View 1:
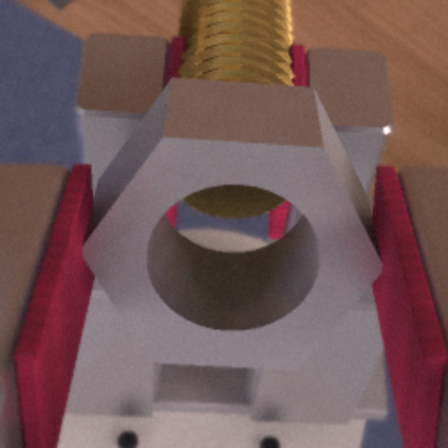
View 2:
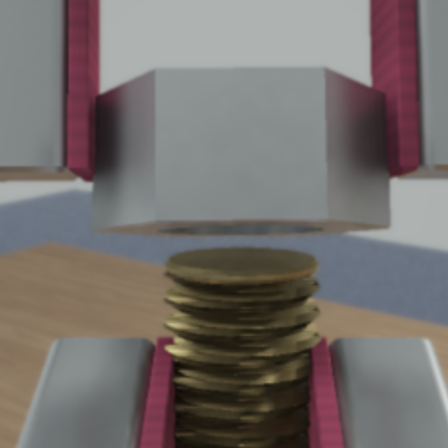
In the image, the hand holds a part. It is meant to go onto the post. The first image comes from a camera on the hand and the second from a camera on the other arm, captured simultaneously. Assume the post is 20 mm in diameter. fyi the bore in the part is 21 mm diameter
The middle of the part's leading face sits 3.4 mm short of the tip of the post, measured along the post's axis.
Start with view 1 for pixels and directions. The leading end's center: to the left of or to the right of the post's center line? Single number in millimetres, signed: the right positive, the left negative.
0.0
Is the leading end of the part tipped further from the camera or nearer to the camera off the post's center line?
further
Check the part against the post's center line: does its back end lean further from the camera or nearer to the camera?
nearer
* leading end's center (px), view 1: [234, 187]
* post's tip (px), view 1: [234, 171]
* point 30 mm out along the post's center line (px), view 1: [232, 343]
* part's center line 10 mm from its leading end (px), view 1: [233, 227]
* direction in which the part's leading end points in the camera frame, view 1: [-0.03, -0.37, 0.93]
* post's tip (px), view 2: [241, 257]
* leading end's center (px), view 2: [241, 230]
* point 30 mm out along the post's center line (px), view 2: [241, 13]
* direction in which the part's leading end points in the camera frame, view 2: [0.01, 0.99, -0.12]
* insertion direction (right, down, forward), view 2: [0.00, 1.00, 0.07]
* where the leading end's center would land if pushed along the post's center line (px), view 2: [241, 257]
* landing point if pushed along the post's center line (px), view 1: [234, 171]
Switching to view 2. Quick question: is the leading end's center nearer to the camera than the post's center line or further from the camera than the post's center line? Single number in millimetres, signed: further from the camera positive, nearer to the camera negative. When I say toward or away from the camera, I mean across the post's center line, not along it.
0.0
